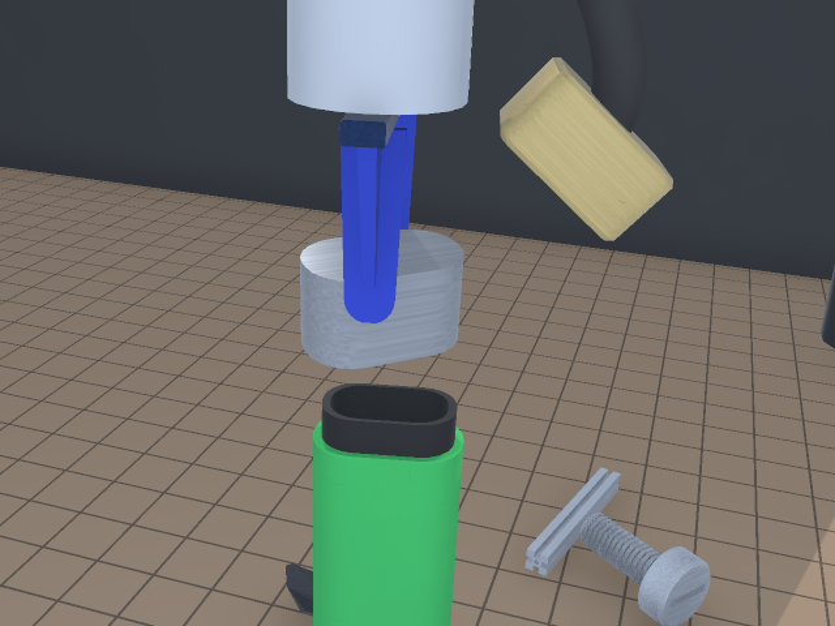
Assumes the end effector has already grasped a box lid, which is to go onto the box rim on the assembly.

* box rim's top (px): (389, 403)
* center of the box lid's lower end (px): (380, 338)
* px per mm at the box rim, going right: 3.3
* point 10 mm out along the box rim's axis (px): (390, 374)
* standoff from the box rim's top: 21.6 mm
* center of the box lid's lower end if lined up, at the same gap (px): (391, 339)
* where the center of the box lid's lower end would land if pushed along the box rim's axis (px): (378, 402)

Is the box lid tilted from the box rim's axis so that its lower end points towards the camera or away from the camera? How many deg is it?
away, 4 degrees

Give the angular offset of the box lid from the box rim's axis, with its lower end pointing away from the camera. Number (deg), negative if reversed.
+4

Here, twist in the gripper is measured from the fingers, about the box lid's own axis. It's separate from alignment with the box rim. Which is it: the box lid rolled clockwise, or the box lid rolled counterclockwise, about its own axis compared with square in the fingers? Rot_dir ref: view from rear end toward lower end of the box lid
counterclockwise

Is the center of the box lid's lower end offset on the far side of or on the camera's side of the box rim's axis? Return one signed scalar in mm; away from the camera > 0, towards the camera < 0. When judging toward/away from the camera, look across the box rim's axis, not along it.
+0.3

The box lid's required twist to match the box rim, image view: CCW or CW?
CW

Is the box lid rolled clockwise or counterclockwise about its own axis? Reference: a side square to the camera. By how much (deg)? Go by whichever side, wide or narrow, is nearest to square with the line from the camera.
counterclockwise, 23 degrees
